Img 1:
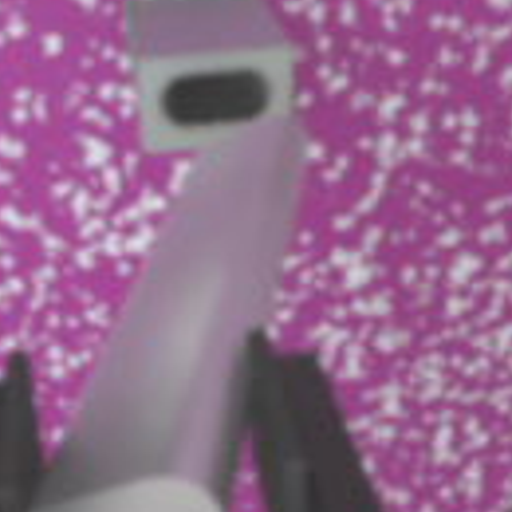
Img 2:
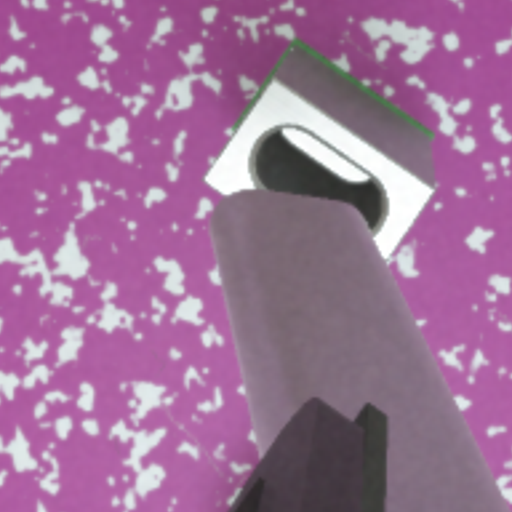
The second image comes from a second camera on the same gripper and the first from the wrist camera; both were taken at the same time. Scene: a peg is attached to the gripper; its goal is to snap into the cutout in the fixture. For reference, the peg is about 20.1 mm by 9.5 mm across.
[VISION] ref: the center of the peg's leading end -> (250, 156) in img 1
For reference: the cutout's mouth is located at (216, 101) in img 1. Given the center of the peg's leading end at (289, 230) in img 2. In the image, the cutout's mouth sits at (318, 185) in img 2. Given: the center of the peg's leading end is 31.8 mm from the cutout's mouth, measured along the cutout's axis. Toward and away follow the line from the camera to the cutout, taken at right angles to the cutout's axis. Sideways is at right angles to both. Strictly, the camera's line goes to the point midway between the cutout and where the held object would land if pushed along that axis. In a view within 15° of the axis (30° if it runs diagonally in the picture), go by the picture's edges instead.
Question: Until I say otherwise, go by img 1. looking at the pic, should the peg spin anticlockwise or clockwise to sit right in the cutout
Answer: clockwise
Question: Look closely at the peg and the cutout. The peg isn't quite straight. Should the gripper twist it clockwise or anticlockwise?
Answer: clockwise
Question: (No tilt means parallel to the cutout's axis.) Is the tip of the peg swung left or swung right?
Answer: It's swung right.
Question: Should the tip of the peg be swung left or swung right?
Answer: It should be swung left.
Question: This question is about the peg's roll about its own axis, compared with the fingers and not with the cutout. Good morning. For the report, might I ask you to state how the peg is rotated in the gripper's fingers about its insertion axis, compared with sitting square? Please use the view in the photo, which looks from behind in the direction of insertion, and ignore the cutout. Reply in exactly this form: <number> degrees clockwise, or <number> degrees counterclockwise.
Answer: 23 degrees counterclockwise
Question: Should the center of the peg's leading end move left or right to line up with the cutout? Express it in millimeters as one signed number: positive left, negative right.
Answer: 2.1
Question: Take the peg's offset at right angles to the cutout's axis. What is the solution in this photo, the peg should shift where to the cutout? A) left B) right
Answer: A
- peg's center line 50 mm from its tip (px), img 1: (200, 298)
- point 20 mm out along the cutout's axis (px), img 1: (229, 136)
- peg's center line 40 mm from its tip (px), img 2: (344, 382)
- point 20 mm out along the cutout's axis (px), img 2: (310, 215)
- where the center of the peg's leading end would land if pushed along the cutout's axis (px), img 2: (305, 181)
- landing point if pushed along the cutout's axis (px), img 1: (227, 96)
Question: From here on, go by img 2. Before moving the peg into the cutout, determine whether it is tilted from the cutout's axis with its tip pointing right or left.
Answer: left
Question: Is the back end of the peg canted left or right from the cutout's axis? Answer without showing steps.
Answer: right
